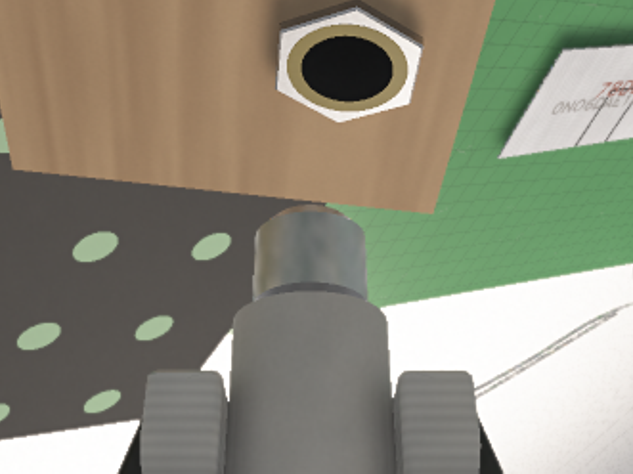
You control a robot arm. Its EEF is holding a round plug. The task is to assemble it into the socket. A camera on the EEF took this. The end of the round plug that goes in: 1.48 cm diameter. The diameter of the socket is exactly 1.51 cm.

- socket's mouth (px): (347, 69)
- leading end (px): (310, 223)
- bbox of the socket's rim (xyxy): [301, 35, 393, 101]
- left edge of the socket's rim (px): (301, 66)
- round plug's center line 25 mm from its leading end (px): (310, 416)
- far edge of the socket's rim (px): (344, 101)
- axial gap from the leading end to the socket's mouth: 30.6 mm
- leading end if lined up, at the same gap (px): (340, 225)
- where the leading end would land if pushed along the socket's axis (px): (322, 68)
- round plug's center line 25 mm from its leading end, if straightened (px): (296, 404)
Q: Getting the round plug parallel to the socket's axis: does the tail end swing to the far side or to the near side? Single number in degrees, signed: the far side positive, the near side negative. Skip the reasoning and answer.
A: -8
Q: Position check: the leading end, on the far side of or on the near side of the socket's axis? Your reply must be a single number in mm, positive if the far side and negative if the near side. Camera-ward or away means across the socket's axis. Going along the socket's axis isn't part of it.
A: 0.0
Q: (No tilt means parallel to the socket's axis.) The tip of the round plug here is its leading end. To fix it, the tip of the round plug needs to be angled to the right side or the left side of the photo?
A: It needs to be angled to the right side.
